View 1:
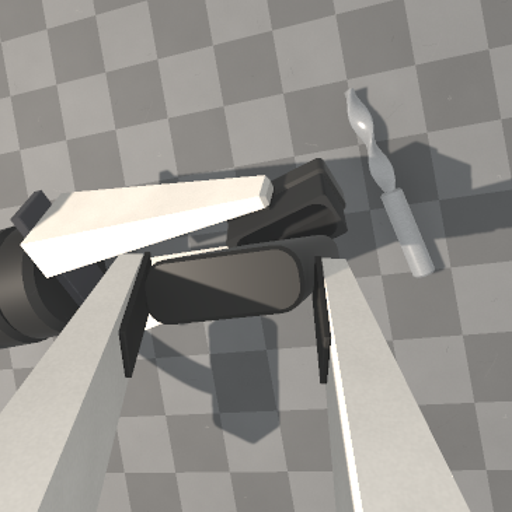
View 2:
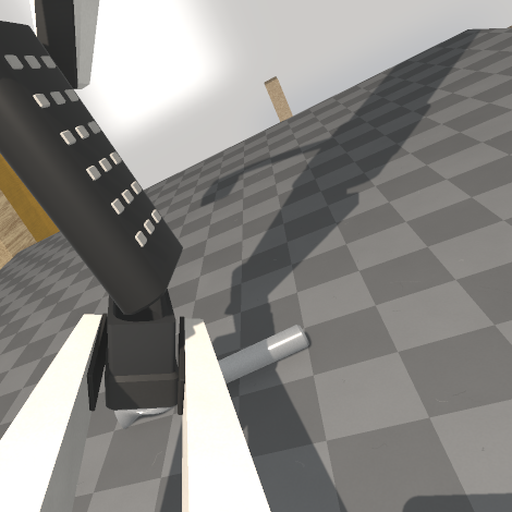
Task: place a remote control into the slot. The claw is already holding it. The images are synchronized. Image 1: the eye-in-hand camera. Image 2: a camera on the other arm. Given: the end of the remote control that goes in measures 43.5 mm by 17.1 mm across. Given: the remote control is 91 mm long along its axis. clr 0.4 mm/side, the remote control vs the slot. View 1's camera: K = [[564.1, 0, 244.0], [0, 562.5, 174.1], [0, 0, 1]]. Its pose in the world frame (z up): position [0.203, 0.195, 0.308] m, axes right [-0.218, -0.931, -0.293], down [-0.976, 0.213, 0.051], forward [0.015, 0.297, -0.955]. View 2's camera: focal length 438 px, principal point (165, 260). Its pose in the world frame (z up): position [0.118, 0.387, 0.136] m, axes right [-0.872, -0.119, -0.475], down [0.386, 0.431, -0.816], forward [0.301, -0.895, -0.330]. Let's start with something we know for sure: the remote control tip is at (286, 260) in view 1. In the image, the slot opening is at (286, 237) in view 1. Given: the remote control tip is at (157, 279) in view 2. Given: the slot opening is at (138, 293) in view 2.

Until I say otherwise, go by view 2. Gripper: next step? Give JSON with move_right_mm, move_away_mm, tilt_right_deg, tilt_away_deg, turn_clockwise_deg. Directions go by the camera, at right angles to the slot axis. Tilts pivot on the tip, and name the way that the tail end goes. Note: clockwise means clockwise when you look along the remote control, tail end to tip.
{"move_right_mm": -6.4, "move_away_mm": 3.2, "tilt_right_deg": 35, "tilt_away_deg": -4, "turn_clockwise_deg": -19}
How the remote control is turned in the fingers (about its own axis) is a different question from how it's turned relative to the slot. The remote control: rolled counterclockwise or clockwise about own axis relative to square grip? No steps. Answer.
counterclockwise
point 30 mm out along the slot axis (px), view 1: (287, 283)
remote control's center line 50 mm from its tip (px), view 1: (257, 271)
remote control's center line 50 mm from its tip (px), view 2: (67, 156)
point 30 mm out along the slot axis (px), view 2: (137, 209)
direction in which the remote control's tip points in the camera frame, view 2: [0.56, 0.79, 0.24]
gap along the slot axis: 6.4 mm
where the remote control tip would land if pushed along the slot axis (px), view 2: (157, 296)
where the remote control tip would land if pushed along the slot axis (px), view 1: (286, 251)
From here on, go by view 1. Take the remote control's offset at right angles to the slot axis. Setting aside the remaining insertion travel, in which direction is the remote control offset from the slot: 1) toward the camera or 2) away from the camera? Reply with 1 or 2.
2
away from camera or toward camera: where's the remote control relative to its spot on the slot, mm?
away from camera, 7.2 mm
